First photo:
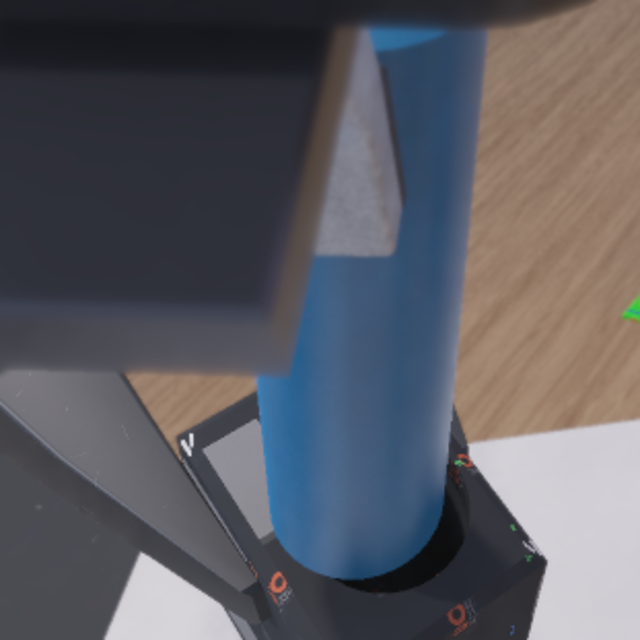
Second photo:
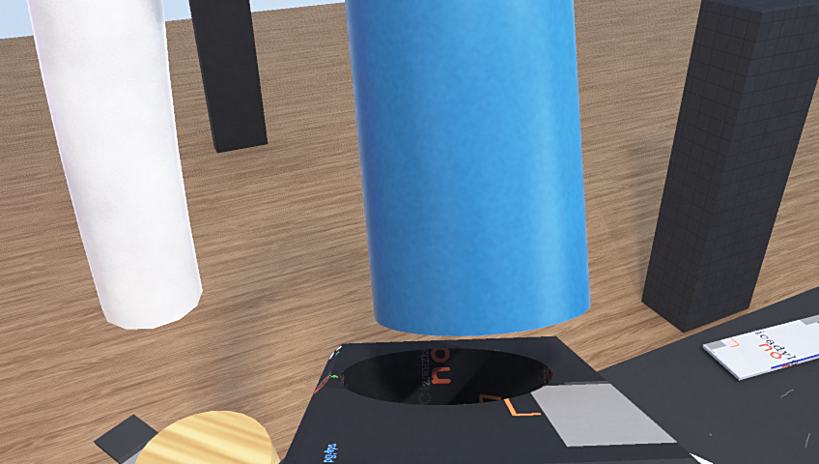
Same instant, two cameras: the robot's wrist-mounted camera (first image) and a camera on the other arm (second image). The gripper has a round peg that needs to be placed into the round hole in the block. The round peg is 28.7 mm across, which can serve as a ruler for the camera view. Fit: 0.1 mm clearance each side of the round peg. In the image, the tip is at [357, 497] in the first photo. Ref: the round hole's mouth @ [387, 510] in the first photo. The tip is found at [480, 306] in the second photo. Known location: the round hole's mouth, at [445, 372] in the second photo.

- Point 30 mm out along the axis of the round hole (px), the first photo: [387, 430]
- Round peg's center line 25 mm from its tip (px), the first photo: [357, 415]
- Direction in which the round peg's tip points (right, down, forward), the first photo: [-0.13, 0.70, 0.70]
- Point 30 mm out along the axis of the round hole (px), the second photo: [438, 152]
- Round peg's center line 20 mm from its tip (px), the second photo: [469, 157]
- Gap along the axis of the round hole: 9.2 mm
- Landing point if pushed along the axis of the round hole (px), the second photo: [482, 373]
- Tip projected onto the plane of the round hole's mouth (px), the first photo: [358, 519]

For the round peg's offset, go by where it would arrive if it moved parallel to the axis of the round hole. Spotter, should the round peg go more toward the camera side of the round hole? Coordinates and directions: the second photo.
No

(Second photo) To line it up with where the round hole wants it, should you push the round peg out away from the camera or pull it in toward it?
Push out

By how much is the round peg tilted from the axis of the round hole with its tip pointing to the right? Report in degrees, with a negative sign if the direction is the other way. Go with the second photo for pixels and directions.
3

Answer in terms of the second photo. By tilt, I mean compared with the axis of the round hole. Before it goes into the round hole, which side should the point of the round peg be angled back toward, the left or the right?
It should be angled back toward the left.

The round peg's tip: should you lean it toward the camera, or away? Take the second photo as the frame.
toward

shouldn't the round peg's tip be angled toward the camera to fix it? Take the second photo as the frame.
yes

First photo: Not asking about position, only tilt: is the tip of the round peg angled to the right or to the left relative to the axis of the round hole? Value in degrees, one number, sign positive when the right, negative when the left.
-1
